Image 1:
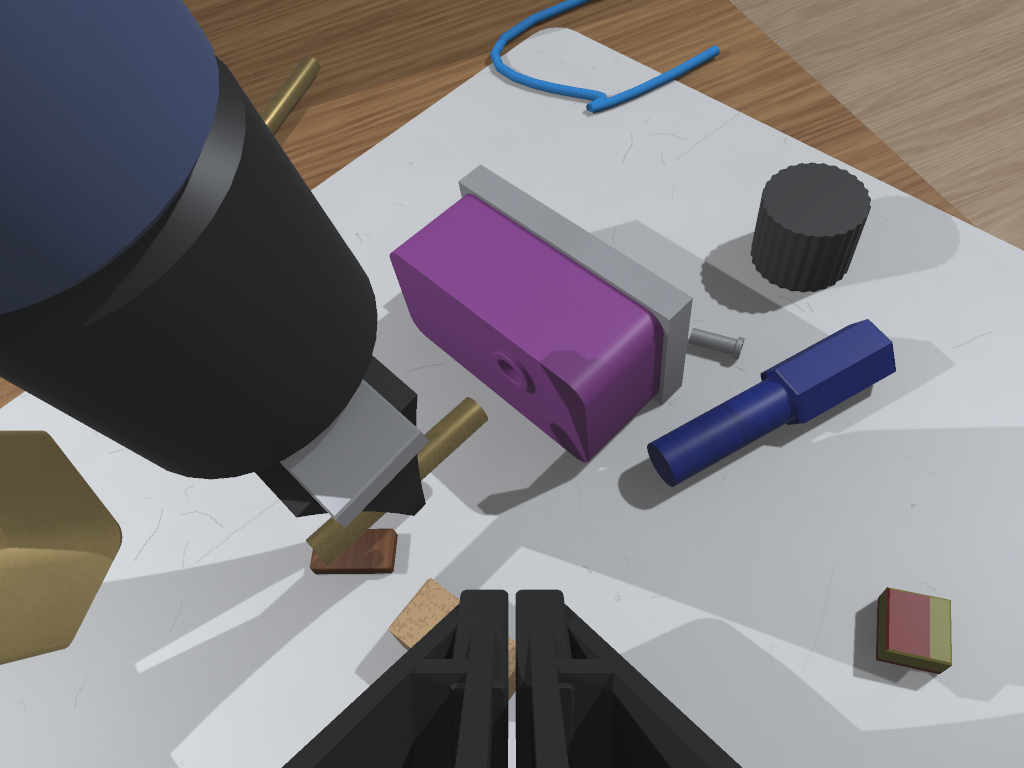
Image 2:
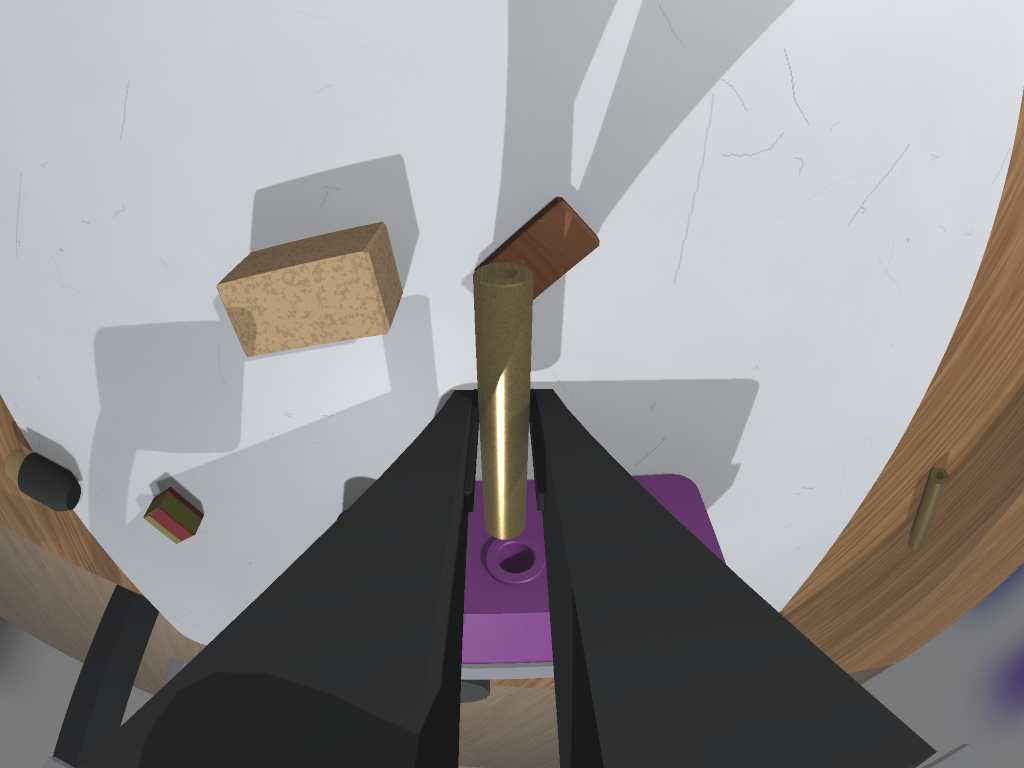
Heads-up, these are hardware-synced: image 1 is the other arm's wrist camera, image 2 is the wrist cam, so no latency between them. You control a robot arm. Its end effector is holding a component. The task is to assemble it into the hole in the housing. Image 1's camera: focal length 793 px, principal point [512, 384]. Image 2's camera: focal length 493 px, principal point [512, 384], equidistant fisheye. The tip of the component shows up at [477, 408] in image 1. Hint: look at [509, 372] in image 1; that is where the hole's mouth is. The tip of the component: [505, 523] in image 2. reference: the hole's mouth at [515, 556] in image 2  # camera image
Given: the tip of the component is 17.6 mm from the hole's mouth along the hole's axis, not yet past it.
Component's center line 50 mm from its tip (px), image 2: [503, 357]
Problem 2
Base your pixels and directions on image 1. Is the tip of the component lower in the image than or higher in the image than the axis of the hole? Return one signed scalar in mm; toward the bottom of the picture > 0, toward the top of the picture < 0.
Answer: 1.9
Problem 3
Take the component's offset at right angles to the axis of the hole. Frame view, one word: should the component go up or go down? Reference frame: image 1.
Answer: up
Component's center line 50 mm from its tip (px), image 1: [360, 514]
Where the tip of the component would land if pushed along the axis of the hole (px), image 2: [505, 560]
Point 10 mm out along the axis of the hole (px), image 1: [488, 391]
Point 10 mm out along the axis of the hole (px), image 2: [516, 536]
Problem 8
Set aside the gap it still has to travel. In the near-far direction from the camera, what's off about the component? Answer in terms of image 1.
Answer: It's too near the camera.
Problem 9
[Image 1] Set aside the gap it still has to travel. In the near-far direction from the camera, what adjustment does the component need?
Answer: Move it farther from the camera.
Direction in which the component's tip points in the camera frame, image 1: [0.71, -0.64, 0.31]
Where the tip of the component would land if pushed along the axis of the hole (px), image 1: [515, 374]
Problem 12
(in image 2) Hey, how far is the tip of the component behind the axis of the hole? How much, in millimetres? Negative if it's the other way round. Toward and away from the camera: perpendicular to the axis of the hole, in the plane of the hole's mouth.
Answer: -1.4
